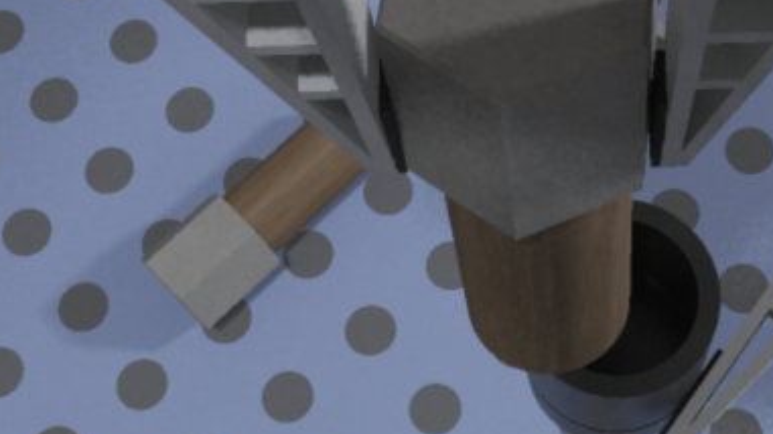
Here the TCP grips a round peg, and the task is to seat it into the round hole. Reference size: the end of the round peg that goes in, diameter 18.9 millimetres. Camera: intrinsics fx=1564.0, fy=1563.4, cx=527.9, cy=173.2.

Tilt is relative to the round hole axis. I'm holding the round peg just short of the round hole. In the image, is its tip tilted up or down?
Down
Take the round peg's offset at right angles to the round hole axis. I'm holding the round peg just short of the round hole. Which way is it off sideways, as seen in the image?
Left.
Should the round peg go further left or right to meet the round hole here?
right
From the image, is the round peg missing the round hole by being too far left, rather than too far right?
Yes
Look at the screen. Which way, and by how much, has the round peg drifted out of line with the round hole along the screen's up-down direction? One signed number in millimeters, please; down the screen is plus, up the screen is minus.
+1 mm
